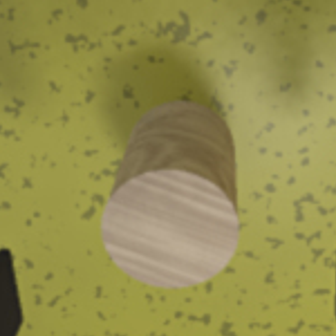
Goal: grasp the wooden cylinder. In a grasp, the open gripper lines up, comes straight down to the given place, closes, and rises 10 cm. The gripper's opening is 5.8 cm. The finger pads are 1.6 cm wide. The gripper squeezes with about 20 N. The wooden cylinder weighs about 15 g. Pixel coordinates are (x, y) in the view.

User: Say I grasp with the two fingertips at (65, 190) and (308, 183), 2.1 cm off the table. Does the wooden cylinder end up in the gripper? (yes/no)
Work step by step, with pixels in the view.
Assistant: Way in: clear.
The fingers overlap it by 1.8 cm from their tips.
Width at the pads: 2.8 cm
Once gripped, the pads press on it head-on.
Weight: about 15 g
Center of mass: (176, 185), 0.0 cm horizontally from the middle of where it's gripped
The pads can hold that.
Answer: yes
